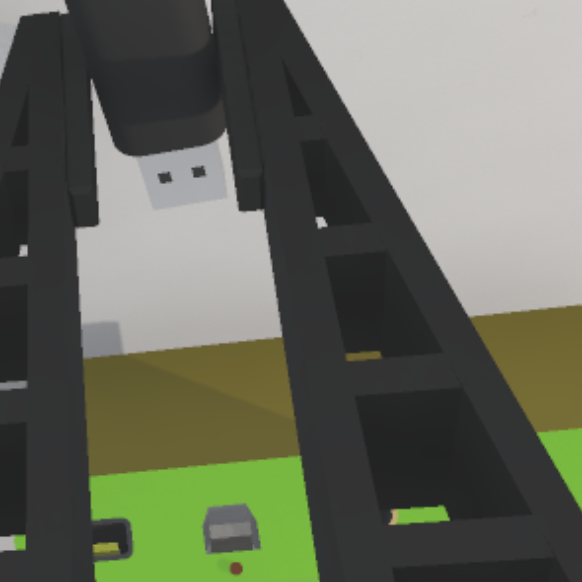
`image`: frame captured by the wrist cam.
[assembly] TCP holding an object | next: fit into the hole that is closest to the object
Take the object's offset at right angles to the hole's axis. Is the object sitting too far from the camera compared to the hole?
Yes
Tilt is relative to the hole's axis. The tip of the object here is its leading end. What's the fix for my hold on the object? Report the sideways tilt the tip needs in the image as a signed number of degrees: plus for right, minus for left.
-7°
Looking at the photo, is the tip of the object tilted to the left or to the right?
To the right.
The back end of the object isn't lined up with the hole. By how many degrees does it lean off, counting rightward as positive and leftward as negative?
-7°
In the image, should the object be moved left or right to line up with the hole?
Right
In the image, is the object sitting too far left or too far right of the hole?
Left
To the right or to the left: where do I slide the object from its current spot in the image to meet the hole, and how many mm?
To the right, 2.5 mm
